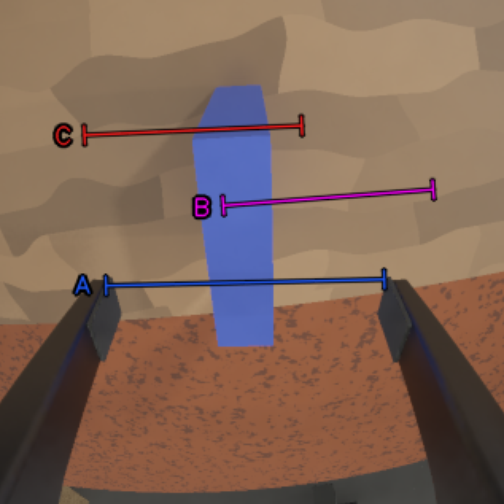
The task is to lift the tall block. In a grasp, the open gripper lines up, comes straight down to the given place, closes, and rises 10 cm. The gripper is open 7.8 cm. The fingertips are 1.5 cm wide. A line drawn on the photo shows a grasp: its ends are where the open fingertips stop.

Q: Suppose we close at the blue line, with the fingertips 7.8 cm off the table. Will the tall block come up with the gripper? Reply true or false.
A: false
